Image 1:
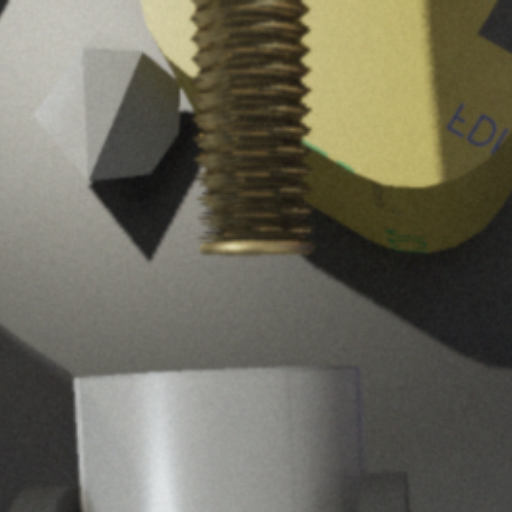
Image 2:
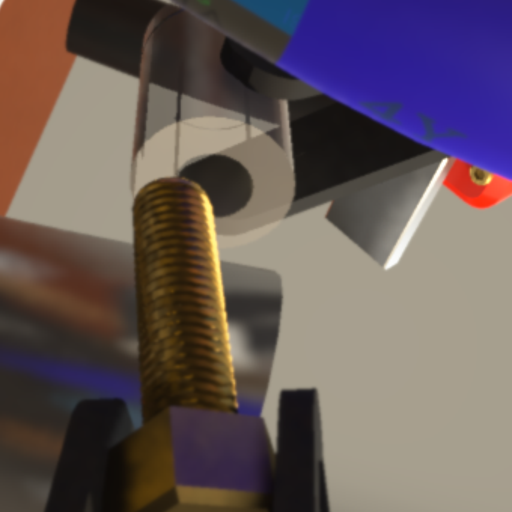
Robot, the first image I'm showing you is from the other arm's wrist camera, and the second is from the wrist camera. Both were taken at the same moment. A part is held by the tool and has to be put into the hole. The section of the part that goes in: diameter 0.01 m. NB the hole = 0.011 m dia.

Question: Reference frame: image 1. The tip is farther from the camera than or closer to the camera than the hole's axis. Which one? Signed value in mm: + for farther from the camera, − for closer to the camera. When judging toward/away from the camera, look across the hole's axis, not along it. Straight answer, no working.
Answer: 5.8

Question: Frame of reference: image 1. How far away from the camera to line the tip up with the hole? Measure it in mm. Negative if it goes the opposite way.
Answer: -5.8

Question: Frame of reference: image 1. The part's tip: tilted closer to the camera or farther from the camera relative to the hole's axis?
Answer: farther

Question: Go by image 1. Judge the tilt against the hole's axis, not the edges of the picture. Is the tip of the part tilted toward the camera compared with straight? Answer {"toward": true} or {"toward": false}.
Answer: {"toward": false}
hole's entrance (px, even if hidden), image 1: (219, 373)
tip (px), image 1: (256, 253)
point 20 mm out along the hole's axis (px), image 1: (205, 117)
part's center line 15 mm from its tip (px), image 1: (251, 68)
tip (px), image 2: (171, 206)
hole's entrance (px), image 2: (213, 186)
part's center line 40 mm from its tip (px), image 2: (194, 456)
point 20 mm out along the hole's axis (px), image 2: (213, 285)
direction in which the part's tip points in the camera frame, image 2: [-0.19, -0.71, 0.67]
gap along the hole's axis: 10.0 mm
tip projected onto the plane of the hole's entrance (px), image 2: (173, 160)
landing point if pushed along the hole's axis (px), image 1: (263, 372)
